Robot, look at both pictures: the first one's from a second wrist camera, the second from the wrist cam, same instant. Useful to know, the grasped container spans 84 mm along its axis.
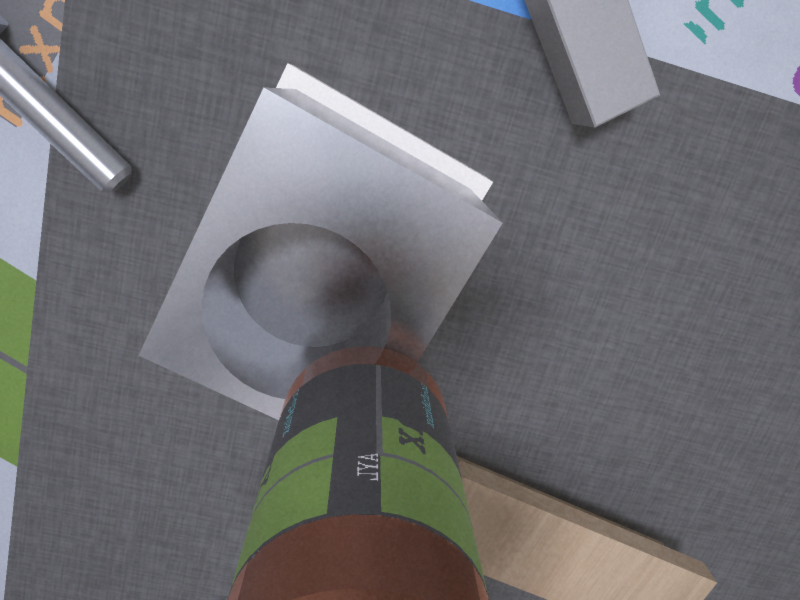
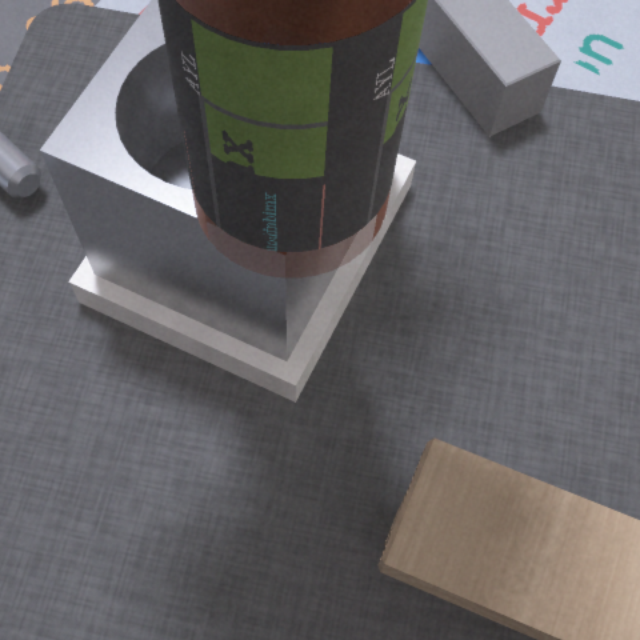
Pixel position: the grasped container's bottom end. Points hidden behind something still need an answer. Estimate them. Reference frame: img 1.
(364, 418)
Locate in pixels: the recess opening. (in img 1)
(297, 316)
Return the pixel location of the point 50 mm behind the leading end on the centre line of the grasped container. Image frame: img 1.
(361, 549)
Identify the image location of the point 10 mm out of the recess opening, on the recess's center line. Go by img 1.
(291, 330)
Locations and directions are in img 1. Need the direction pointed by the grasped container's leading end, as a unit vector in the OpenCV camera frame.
[-0.04, -0.32, 0.95]
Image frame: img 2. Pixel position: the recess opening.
(215, 107)
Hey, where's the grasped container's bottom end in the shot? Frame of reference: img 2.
(290, 198)
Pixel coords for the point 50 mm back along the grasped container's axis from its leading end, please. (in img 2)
(292, 24)
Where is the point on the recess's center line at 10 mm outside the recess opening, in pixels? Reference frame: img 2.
(211, 77)
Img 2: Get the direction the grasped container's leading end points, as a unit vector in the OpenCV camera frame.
[-0.01, 0.36, 0.93]
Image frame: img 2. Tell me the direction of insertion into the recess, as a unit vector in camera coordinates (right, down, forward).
[0.00, 0.37, 0.93]
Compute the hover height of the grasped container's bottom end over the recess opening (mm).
2 mm
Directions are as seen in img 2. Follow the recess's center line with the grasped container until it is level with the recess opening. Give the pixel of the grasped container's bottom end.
(290, 204)
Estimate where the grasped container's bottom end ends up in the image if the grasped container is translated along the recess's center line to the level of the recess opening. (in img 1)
(364, 413)
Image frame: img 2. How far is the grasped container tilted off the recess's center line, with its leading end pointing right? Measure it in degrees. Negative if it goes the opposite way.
-0.4
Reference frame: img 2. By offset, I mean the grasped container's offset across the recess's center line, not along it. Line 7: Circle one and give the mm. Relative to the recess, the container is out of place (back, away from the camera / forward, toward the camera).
Forward, toward the camera, 29 mm
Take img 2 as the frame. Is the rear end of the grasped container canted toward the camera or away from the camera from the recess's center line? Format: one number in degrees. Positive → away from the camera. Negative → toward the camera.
-0.4
